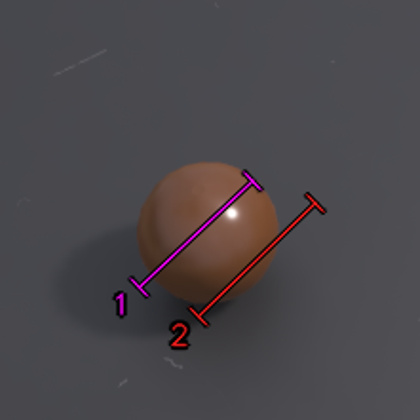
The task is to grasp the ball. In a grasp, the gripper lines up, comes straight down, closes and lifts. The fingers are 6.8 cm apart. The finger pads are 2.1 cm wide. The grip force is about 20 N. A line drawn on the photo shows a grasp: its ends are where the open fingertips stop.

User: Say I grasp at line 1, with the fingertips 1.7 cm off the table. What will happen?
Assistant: It's held firmly, and lifts cleanly.
